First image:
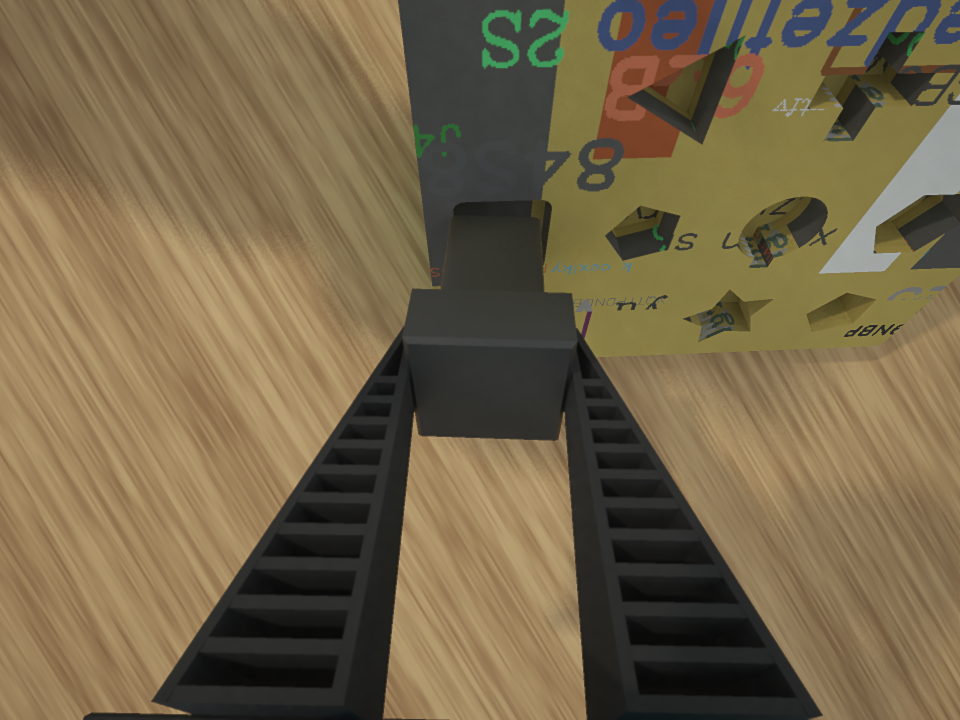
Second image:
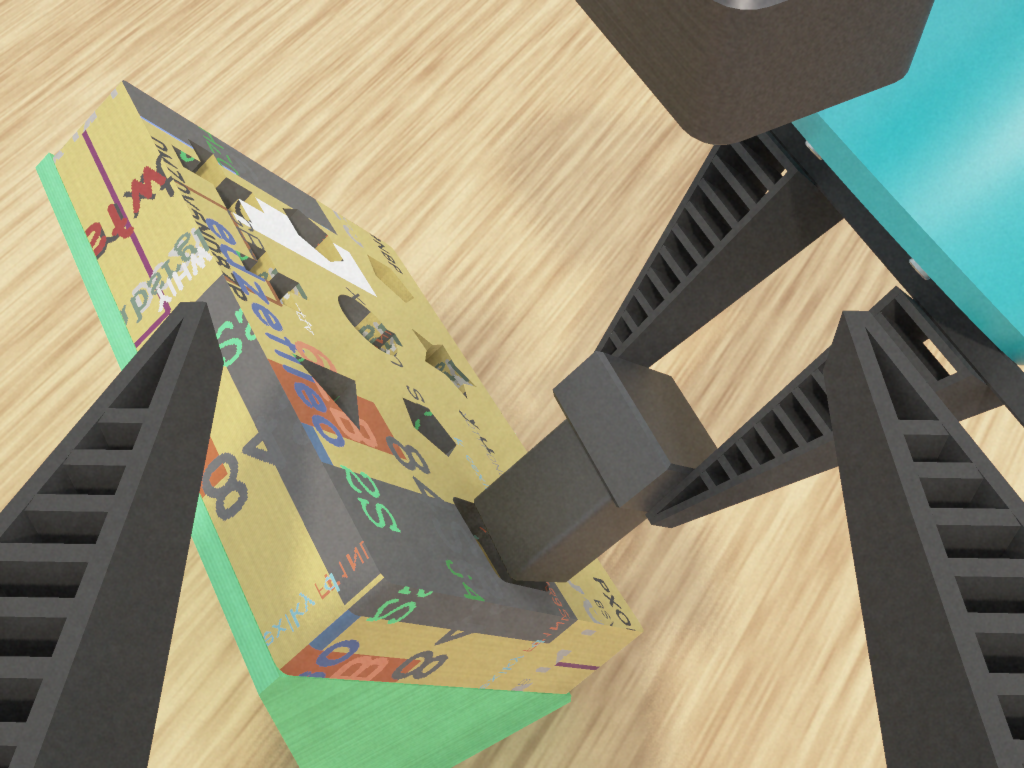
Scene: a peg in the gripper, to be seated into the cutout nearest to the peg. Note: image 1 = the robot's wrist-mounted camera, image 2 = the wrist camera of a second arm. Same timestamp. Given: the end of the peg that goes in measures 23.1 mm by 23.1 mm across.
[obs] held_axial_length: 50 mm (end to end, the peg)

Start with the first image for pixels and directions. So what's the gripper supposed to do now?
Swing the peg's tail end 4 degrees to the right and 9 degrees away from the viewer, pivoting on its tip. Move the peg 2.1 mm to the right and 1.0 mm toward the viewer. Then guide it straight in.
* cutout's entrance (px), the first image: [501, 239]
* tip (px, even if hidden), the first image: [494, 252]
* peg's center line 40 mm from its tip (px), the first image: [490, 362]
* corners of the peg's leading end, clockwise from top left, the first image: [452, 215], [539, 217], [532, 285], [455, 283]
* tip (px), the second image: [519, 541]
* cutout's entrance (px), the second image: [501, 544]
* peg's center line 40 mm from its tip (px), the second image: [639, 442]
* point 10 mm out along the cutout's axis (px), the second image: [531, 518]
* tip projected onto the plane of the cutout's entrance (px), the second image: [508, 551]
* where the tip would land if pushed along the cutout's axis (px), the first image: [493, 242]
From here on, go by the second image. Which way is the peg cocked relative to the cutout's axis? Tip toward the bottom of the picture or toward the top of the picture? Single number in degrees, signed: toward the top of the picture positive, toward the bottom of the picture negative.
1
